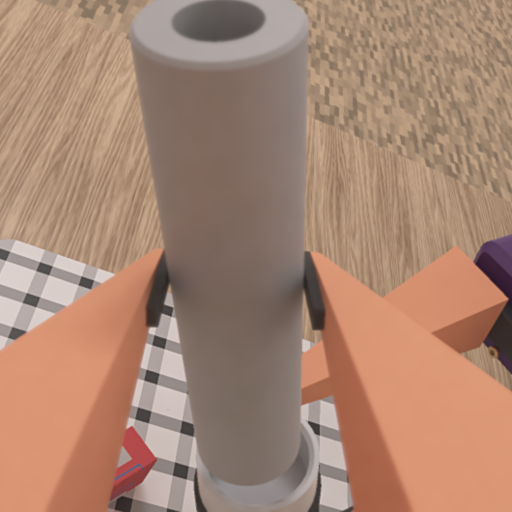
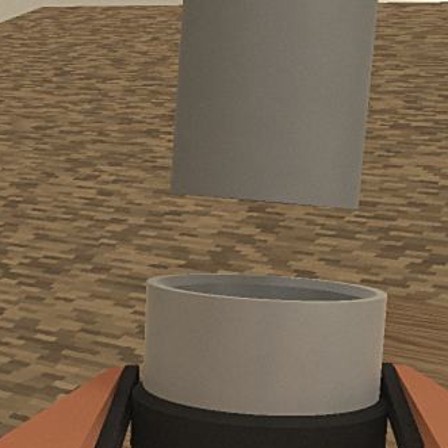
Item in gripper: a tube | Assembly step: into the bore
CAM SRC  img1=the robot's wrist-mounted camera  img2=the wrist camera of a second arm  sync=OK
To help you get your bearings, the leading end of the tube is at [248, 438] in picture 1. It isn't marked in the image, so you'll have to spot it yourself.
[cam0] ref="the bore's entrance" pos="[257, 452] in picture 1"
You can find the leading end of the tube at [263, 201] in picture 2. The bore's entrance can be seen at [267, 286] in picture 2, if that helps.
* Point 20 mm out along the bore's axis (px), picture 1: [258, 411]
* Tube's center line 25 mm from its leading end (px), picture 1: [244, 380]
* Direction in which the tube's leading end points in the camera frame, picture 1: [0.03, 0.72, 0.69]
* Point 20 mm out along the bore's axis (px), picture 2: [275, 141]
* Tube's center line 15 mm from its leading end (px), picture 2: [272, 93]
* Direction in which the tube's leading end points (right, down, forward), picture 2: [-0.09, 0.98, 0.16]
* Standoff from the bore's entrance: 11.7 mm
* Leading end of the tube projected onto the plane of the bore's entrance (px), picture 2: [259, 283]
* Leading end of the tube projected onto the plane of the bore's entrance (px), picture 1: [248, 461]
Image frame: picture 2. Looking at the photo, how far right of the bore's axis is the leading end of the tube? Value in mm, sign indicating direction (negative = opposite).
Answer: -1.2
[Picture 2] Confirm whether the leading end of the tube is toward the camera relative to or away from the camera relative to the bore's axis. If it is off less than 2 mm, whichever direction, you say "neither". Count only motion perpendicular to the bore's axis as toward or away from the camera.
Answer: Away
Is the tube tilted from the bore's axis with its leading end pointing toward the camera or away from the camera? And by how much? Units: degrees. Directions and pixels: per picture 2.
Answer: 1° toward
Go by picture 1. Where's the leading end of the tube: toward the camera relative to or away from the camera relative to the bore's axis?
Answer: Toward
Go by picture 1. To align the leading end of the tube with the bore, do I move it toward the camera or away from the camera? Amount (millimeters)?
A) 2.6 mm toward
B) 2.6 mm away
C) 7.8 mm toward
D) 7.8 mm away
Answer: B
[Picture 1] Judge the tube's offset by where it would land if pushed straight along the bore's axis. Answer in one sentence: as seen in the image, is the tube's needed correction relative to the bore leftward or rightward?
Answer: Its needed correction is rightward.
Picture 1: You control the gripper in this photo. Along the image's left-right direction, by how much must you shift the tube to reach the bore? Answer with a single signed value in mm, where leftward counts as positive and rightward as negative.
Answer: -2.5 mm
